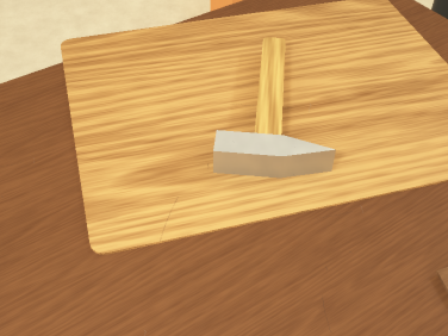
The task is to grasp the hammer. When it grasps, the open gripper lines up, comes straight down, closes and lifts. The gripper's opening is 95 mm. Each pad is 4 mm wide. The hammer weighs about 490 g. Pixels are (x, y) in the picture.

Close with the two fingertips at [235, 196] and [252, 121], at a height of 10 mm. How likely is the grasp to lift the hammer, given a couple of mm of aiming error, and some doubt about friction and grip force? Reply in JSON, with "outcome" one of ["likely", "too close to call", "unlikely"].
{"outcome": "likely"}
